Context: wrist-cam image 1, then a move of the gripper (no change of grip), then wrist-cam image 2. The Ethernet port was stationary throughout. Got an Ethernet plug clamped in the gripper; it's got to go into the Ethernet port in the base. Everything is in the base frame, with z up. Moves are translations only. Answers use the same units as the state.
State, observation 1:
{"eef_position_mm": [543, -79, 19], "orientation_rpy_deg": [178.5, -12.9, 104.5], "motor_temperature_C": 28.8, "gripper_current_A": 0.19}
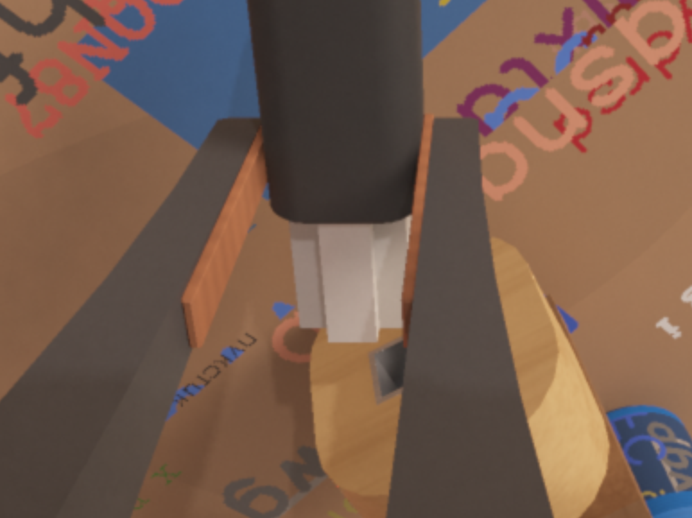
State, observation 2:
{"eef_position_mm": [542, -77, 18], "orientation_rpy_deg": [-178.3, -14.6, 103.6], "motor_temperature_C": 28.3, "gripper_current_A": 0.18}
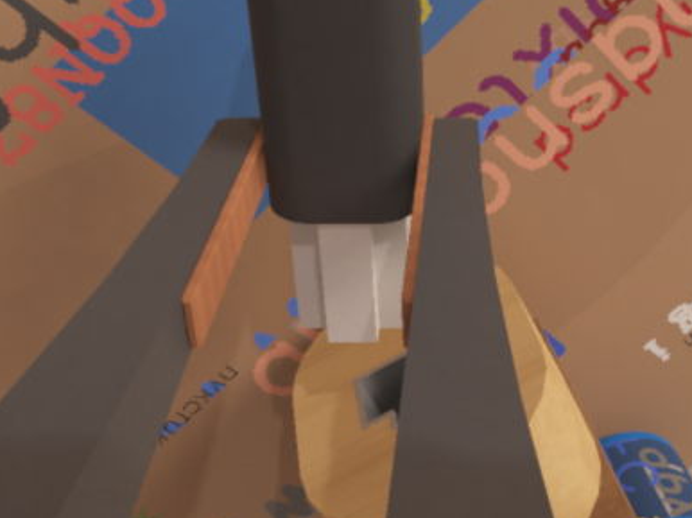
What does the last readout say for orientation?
[-178.3, -14.6, 103.6]
